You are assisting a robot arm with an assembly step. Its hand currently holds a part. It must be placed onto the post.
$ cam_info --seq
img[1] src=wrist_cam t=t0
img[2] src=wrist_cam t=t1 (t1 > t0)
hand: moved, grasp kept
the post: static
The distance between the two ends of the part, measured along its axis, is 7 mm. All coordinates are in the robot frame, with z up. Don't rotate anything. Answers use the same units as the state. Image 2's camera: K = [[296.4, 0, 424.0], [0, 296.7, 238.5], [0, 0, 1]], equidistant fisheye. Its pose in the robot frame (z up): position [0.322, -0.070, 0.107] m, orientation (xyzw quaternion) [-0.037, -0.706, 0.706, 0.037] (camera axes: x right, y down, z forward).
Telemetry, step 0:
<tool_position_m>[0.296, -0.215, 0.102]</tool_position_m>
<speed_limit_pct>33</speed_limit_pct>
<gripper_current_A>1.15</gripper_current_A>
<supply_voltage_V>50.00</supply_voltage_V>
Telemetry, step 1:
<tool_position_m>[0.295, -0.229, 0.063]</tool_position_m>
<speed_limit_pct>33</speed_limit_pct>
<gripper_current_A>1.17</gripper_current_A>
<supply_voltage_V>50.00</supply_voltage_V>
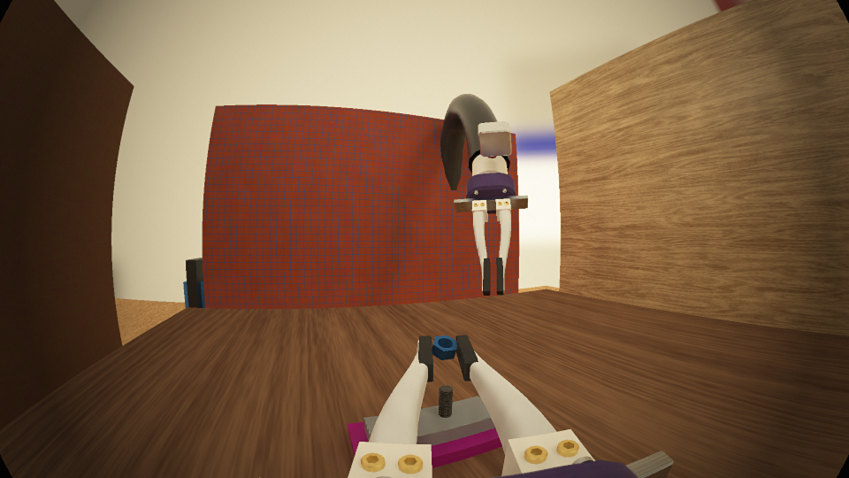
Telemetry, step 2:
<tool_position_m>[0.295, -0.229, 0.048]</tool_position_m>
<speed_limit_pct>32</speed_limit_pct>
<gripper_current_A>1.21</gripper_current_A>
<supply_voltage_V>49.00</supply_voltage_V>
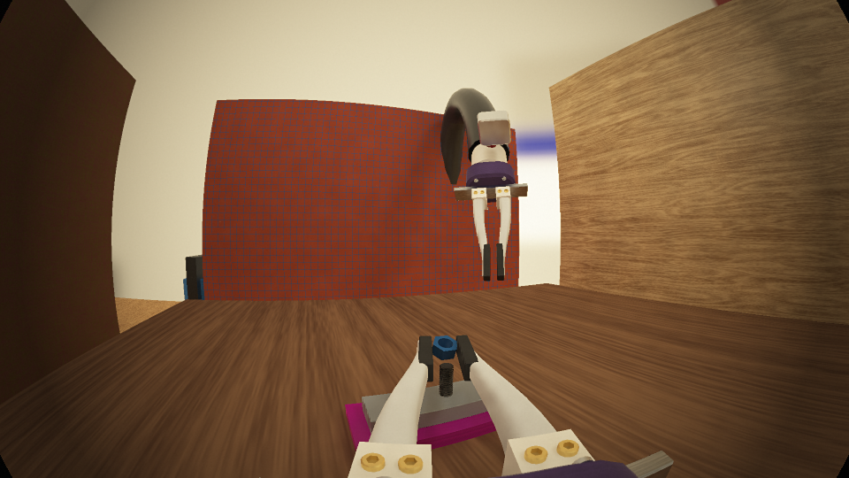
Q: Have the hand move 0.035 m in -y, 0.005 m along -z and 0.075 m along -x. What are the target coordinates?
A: [0.220, -0.264, 0.043]
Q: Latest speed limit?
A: 32%
